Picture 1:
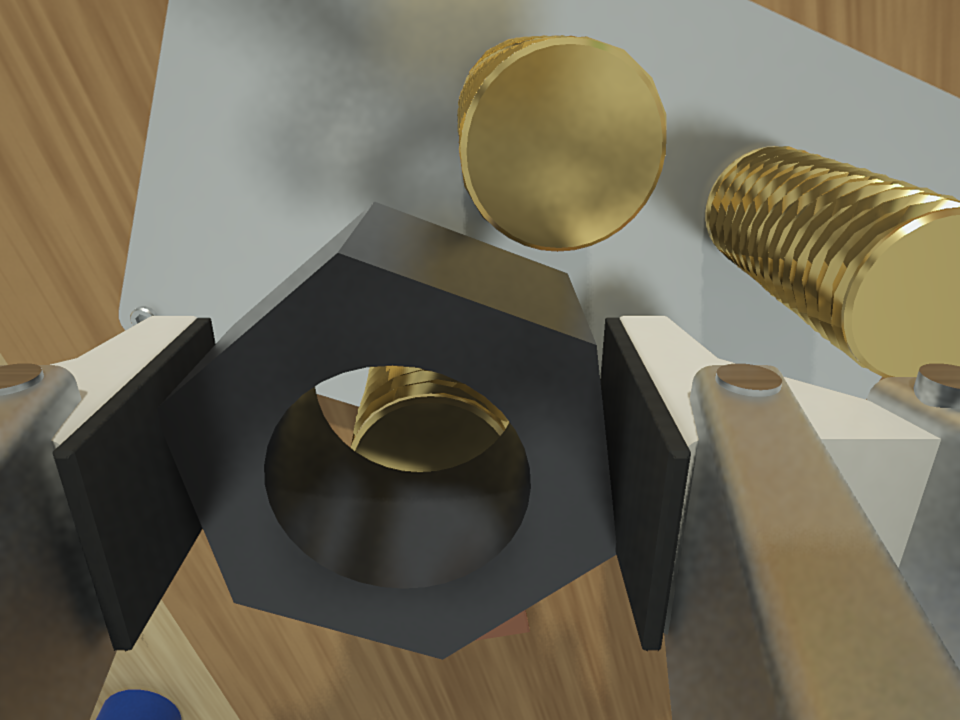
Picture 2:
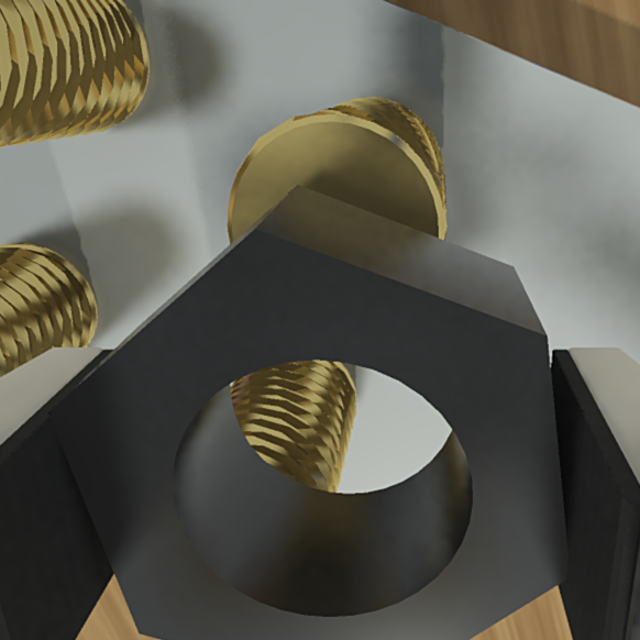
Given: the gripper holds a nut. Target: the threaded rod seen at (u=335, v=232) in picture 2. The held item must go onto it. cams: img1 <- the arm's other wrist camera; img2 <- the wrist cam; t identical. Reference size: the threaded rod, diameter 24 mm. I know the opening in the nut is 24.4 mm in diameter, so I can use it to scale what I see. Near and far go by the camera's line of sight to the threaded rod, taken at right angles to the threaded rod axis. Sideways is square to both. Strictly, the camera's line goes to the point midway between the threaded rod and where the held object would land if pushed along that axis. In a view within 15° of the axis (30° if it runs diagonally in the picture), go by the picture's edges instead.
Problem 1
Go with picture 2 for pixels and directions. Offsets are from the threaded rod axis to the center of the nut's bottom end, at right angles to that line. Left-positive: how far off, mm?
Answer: -7.4 mm

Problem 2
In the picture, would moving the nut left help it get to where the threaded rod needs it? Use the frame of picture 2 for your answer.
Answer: Yes

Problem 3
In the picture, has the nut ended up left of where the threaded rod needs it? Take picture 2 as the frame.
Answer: No

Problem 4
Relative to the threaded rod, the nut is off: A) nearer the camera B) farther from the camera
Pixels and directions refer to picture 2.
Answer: B

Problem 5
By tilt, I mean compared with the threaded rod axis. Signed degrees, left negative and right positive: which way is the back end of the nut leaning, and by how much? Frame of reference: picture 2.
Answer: +2°

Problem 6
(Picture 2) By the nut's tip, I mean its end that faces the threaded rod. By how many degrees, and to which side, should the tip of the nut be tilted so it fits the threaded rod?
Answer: 2° to the right
